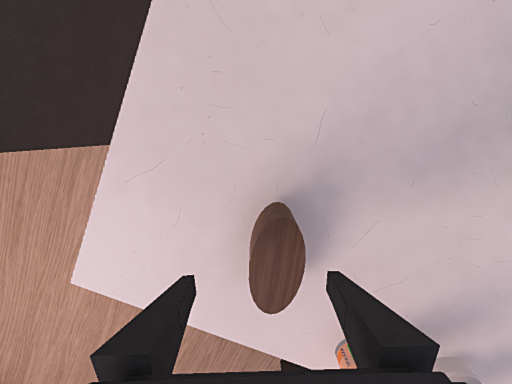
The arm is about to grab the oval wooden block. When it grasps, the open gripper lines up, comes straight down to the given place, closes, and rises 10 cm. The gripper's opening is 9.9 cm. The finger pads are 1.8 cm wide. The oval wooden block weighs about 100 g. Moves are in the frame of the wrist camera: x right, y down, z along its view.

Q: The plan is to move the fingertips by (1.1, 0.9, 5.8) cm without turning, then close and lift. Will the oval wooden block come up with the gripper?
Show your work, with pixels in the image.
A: Open fingertips: (222, 267) and (316, 264)
Their height above the table: 1.8 cm
Way in: clear.
The fingers overlap it by 2.3 cm from their tips.
Width at the pads: 5.1 cm
Once gripped, the pads press on it about 5° from head-on.
Weight: about 100 g
Center of mass: (274, 256), 1.3 cm horizontally from the middle of where it's gripped
The pads can hold that.
Answer: Yes.
